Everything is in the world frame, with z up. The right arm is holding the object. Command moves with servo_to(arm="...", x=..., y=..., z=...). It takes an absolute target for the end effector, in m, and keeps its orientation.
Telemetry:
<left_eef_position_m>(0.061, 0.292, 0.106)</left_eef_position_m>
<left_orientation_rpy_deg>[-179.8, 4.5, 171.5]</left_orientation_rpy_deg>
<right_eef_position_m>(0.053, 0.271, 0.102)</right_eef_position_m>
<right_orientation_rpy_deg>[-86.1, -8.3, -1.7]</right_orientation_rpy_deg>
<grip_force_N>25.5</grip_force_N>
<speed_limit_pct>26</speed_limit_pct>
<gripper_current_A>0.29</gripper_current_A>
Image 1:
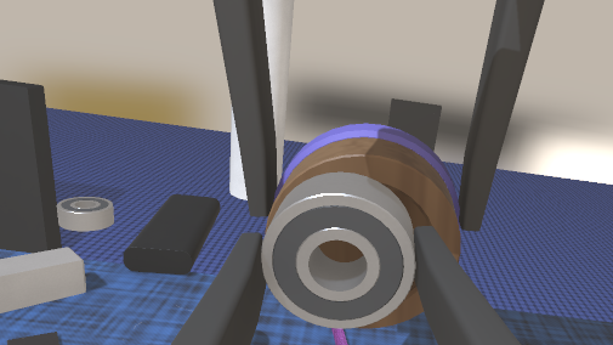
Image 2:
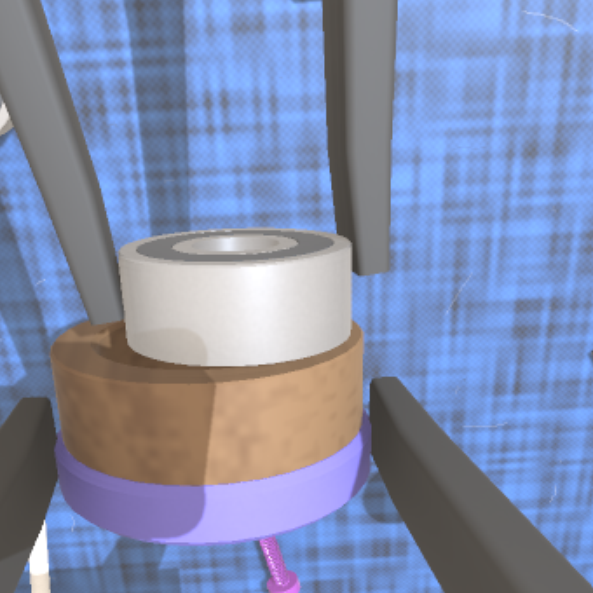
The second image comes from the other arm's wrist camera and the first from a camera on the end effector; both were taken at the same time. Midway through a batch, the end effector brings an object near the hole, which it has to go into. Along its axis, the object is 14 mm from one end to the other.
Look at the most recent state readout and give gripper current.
0.29 A
